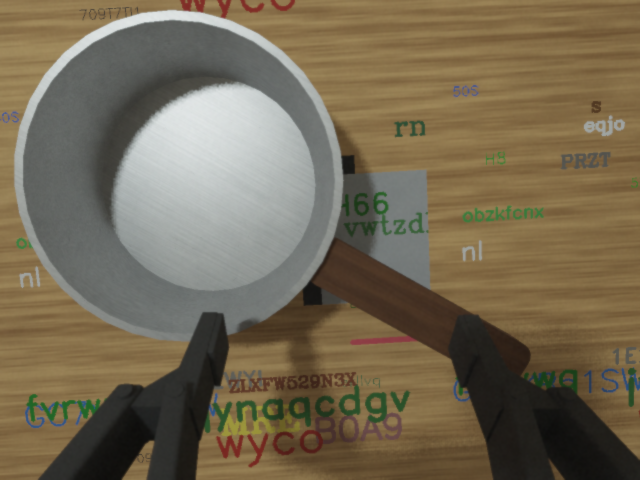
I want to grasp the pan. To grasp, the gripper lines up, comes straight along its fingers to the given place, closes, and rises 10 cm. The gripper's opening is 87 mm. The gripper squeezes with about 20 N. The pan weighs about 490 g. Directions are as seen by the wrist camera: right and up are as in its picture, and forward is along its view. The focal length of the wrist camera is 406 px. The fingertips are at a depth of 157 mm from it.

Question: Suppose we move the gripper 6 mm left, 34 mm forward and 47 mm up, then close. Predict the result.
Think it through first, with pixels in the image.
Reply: Open fingertips: (230, 214) and (416, 216)
Their height above the table: 33 mm
Way in: clear.
The fingers overlap it by 27 mm from their tips.
Width at the pads: 16 mm
Once gripped, the pads press on it about 15° from head-on.
Weight: about 490 g
Center of mass: (214, 192)
That's more twist than the pads can resist.
Answer: It swings in the fingers, since they grip too far from its center of mass.

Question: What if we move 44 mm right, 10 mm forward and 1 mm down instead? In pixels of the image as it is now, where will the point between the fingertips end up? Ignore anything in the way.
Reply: (446, 328)

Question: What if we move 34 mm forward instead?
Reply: (336, 314)

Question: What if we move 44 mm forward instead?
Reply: (335, 311)
